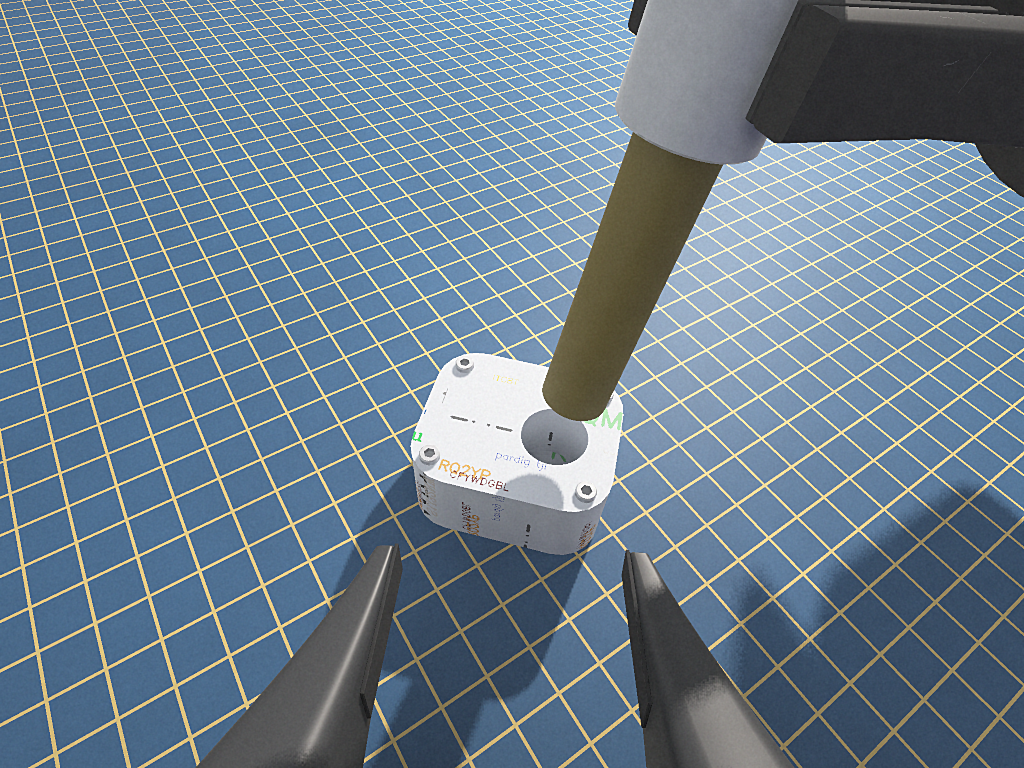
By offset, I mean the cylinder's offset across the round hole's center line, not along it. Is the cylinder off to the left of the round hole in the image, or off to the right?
It's off to the right.
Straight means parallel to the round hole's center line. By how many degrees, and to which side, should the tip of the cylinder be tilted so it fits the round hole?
7° to the right
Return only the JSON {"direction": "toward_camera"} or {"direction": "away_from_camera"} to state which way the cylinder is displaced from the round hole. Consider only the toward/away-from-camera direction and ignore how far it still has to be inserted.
{"direction": "away_from_camera"}
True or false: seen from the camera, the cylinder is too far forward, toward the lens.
False
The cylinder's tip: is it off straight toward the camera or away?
Toward, by 6°.
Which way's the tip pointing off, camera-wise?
Toward the camera.
